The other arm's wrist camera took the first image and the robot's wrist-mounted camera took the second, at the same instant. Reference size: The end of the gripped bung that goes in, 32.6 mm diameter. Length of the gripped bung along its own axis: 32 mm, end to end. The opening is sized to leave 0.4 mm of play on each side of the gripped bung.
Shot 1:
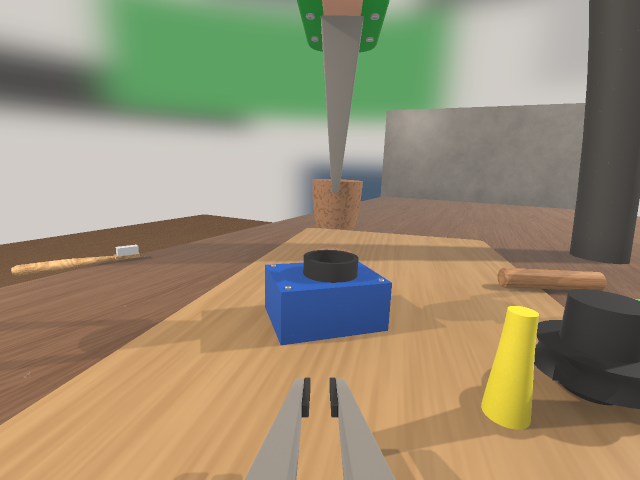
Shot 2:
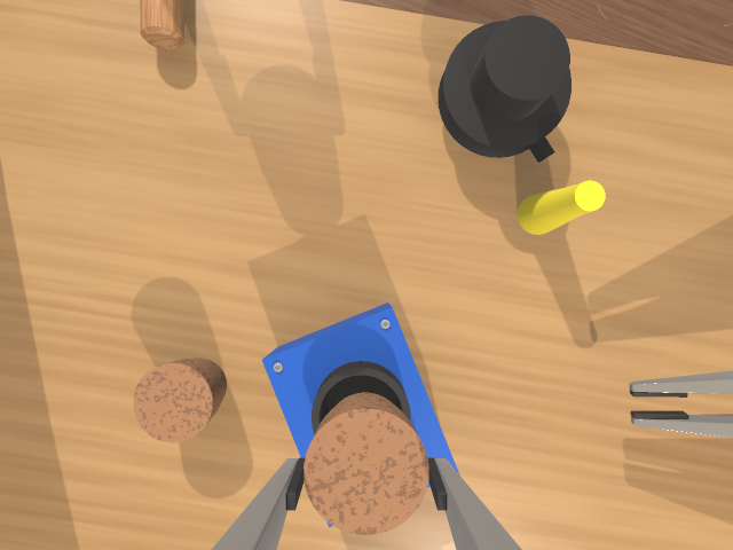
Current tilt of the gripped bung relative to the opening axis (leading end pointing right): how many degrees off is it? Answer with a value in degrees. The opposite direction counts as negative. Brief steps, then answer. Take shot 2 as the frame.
Leading end at (365, 432)
30 mm back along its center line: (366, 469)
If it were straight, that would be at (365, 470)
The difference has a component of 0.9 px right
At about 3.6 px/mm, that's 0.9 / 3.6 = 0.2 mm
Its tail end leans asin(0.2 / 30) = 0° that way
So: 0
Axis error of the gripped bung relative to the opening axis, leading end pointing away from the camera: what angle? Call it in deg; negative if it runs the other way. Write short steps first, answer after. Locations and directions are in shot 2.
If it were straight, the gripped bung would be seen about 19° from end-on
It's seen about 19° from end-on
Its tail end leans 19 - 19 = 0°
So: 0
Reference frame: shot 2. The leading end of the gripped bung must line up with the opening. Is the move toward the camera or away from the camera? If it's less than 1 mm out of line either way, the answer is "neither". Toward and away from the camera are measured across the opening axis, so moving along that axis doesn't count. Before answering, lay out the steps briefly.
Shot 2: leading end at (365, 432), opening at (361, 417)
Shot 1: leading end at (335, 225), opening at (331, 256)
Let g be the gap along the axis, d the offset away from shot 2's camera, and s the offset to the right in shot 2
s ≈ 1.6 mm
In shot 2 it looks 4.9 mm out along the axis: 0.3 g + 0.95 d - 0.01 s = 4.9
In shot 1 it looks 21.5 mm out along the axis: 0.97 g + 0.01 d - 0.26 s = 21.5
Solving: g = 22.6 mm, d = -2.0 mm
So: Away
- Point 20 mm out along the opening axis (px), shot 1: (332, 229)
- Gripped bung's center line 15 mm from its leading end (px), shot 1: (336, 204)
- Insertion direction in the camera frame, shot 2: [-0.01, 0.00, 1.00]
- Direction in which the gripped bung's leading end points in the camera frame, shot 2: [-0.01, 0.01, 1.00]
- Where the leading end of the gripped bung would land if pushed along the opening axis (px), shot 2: (365, 412)
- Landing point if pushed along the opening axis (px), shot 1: (333, 257)
